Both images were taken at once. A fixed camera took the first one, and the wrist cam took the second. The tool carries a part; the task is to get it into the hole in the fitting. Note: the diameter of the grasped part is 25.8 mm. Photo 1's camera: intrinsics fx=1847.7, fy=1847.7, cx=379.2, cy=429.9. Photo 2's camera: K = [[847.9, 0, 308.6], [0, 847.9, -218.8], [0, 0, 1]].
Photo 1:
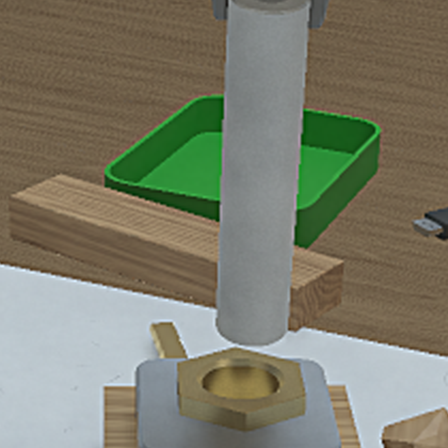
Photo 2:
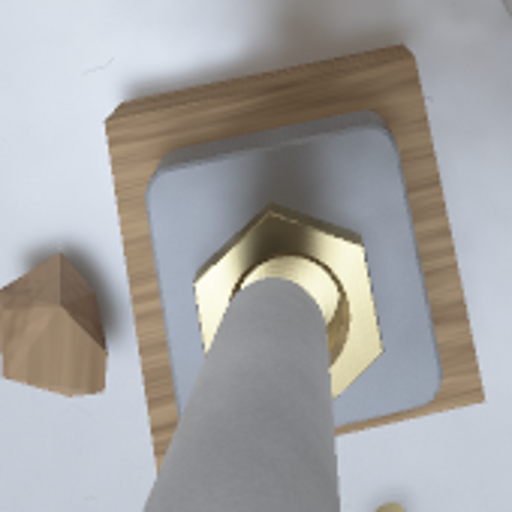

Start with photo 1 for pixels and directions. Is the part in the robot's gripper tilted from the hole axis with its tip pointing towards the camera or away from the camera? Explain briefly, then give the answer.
If it were straight, the part would be seen about 64° from end-on
It's seen about 52° from end-on
Its back end leans 64 - 52 = 12° towards the camera, so its tip points away from the camera
So: Away
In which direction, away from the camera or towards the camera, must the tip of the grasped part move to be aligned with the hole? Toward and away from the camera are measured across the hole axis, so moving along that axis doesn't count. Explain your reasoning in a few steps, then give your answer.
Photo 1: tip at (251, 324), hole at (240, 378)
Photo 2: tip at (272, 340), hole at (288, 317)
Let g be the gap along the axis, d the offset away from photo 1's camera, and s the offset to the right in photo 1
s ≈ 3.2 mm
In photo 1 it looks 19.3 mm out along the axis: 0.89 g + 0.46 d = 19.3
In photo 2 it looks 4.3 mm out along the axis: 0.4 g + 0.91 d + 0.08 s = 4.3
Solving: g = 25.1 mm, d = -6.6 mm
So: Away
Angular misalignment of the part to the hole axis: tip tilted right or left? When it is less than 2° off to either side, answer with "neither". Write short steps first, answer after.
Tip at (251, 324)
50 mm back along its center line: (258, 208)
If it were straight, that would be at (257, 193)
The difference has a component of 1.3 px right
At about 2.93 px/mm, that's 1.3 / 2.93 = 0.4 mm
Its back end leans asin(0.4 / 50) = 0° that way
So: neither
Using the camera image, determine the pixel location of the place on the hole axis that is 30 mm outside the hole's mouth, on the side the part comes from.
(243, 304)
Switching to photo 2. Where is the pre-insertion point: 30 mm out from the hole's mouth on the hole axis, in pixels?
(288, 380)
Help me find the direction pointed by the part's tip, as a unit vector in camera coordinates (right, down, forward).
[0.00, 0.35, 0.94]
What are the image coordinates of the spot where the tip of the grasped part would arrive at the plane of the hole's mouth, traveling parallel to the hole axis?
(273, 292)
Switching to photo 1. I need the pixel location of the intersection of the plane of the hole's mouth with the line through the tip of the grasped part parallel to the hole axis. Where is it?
(249, 386)
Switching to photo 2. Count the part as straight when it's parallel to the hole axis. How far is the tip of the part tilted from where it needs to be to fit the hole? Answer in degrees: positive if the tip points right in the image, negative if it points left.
+2°
